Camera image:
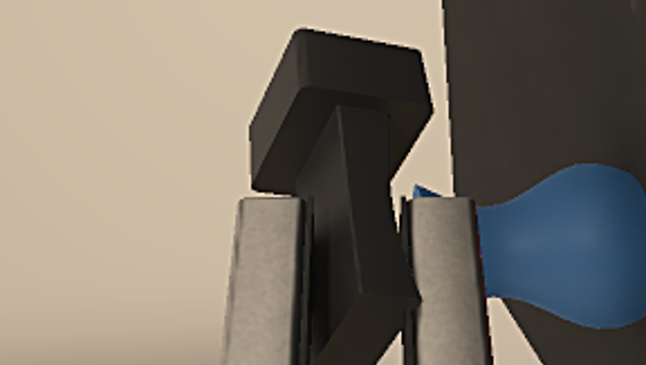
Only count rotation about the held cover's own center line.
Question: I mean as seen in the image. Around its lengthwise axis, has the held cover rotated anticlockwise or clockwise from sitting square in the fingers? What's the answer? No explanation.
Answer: Clockwise
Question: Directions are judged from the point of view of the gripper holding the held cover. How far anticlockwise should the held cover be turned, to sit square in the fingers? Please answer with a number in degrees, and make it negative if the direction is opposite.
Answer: 21
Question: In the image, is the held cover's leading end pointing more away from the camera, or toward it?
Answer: Away
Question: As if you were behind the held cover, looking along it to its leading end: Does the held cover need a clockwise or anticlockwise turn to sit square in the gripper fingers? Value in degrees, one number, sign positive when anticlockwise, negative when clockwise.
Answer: 21
